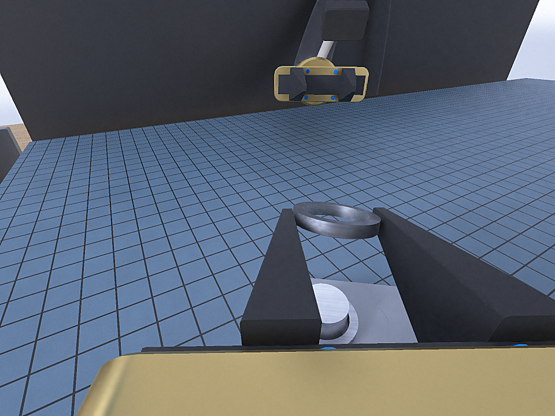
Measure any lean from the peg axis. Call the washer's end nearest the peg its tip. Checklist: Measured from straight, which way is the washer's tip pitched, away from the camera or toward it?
The tip is pitched 19° toward the camera.
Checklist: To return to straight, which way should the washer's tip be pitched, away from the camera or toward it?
The tip should be pitched 19° away from the camera.
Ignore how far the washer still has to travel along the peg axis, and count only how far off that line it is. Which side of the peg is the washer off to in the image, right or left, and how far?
Left, 1 mm
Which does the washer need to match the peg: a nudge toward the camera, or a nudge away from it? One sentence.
It needs a nudge toward the camera.
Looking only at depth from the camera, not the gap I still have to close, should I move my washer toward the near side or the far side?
Toward the near side.
